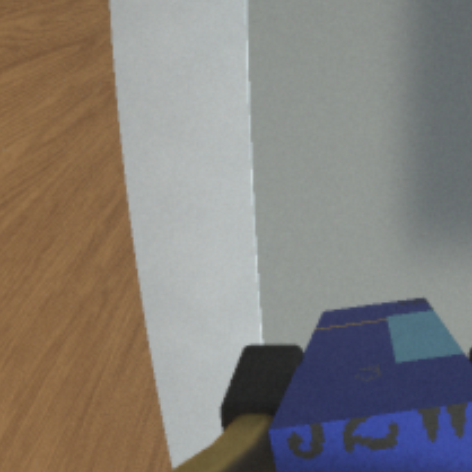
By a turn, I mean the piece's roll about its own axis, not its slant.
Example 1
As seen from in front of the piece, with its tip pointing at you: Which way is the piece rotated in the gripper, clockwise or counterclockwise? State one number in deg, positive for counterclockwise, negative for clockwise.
-7.7
